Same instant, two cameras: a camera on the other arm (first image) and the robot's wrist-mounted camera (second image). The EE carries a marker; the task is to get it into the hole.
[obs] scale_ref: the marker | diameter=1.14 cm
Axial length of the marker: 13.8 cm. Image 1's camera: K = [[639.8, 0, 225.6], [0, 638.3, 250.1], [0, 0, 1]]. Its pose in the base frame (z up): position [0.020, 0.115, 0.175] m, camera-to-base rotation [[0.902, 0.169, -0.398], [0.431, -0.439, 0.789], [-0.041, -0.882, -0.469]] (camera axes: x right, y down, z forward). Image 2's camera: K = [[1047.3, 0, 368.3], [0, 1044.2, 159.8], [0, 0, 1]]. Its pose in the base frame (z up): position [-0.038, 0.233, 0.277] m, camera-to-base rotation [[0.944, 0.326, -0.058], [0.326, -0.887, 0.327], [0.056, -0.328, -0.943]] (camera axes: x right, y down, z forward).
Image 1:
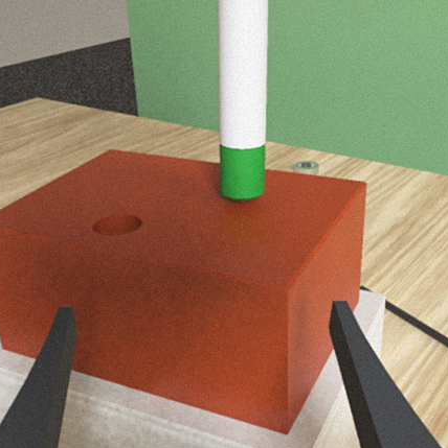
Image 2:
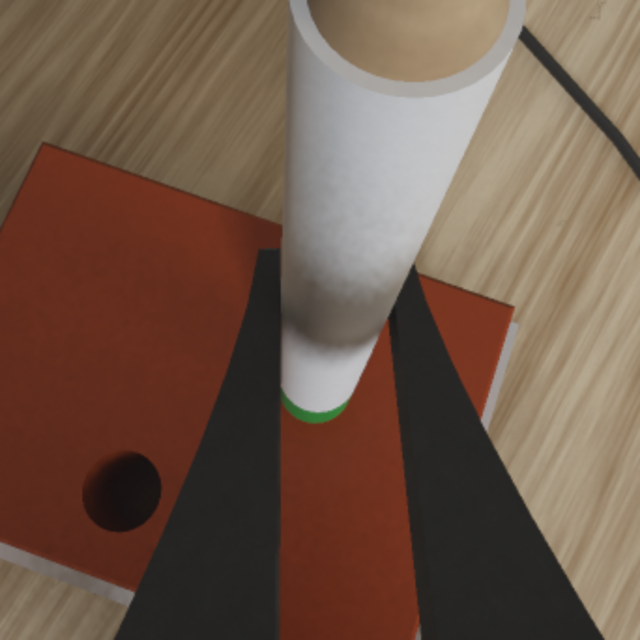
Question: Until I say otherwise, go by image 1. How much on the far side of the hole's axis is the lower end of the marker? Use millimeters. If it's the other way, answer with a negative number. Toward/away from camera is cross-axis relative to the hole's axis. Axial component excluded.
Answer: 9

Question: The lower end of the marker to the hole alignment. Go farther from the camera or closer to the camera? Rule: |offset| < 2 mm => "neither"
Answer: closer

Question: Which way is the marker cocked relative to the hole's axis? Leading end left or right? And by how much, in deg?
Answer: 2° left

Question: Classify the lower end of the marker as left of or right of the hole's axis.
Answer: right

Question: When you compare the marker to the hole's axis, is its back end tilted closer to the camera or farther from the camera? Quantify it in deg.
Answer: 1° farther

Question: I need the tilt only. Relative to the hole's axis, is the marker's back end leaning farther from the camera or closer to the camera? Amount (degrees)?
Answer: 1° farther
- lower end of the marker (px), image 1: (242, 194)
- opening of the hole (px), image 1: (117, 224)
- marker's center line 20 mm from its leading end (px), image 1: (242, 116)
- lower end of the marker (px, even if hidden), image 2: (315, 386)
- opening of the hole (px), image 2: (121, 490)
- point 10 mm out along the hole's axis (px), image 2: (110, 488)
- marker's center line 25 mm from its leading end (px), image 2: (321, 357)
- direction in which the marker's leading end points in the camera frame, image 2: [-0.08, 0.36, 0.93]
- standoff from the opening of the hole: 2 mm
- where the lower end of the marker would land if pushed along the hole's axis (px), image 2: (315, 388)
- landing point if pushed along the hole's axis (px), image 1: (242, 199)
